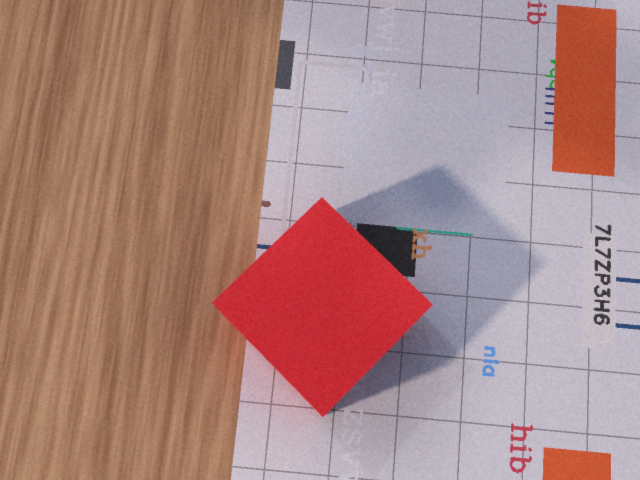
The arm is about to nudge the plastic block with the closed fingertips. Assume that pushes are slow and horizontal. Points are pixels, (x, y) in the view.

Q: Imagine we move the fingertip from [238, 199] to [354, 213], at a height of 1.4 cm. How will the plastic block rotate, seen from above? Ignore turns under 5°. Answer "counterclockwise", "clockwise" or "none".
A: clockwise
